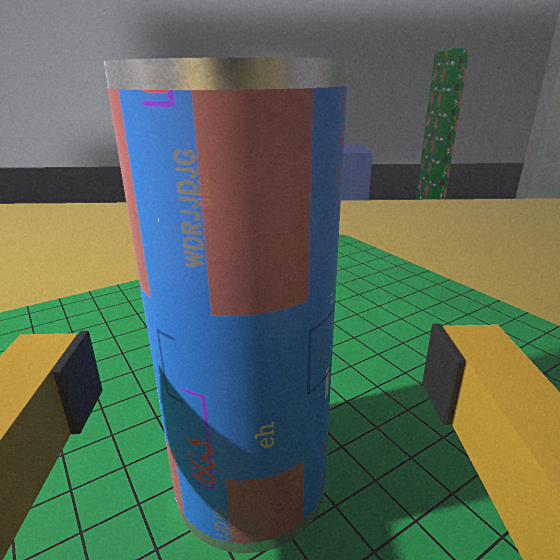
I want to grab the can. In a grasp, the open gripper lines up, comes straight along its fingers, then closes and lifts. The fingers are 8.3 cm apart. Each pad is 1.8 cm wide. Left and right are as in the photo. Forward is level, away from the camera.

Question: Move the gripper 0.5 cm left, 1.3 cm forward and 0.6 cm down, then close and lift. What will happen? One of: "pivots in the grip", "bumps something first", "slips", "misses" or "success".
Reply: success

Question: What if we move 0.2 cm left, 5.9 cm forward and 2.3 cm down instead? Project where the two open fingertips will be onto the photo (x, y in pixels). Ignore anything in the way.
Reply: [160, 317] and [368, 313]

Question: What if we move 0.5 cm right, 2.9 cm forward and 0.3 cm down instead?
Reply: [148, 313] and [412, 308]

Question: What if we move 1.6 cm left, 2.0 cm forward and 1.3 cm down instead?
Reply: [78, 358] and [349, 352]
